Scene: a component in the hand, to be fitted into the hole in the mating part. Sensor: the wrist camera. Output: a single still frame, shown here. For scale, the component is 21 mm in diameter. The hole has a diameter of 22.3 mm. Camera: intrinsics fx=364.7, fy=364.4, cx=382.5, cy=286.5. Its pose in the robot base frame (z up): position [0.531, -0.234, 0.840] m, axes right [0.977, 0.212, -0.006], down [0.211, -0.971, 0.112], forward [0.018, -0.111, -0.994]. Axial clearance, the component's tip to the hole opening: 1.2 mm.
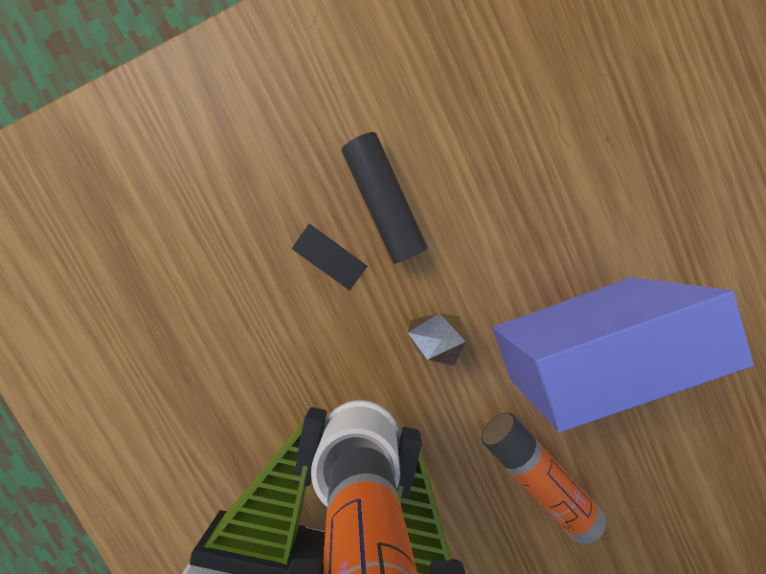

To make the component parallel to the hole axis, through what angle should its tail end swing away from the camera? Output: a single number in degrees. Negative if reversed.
-2.2
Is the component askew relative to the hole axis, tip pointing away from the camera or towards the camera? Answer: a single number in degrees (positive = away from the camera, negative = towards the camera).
-2.2
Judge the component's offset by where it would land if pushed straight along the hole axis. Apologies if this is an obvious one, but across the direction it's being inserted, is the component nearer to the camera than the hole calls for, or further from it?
further
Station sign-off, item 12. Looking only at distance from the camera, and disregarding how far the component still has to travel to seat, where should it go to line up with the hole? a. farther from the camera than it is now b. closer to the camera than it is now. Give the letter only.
b
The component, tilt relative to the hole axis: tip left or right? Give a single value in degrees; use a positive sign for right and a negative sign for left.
-6.1
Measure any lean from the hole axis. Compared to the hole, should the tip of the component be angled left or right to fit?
Right.
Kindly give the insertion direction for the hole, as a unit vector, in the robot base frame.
[0.01, -0.12, -0.99]
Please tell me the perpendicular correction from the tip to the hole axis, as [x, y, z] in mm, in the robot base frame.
[-2.1, 0.5, -0.1]
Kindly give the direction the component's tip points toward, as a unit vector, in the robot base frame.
[-0.10, -0.09, -0.99]
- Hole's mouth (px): [355, 472]
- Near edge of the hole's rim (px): [359, 439]
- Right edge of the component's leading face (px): [392, 479]
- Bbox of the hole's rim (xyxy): [322, 439, 389, 506]
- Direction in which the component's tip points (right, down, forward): [-0.11, -0.04, 0.99]
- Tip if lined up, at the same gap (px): [355, 474]
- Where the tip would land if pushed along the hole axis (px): [361, 475]
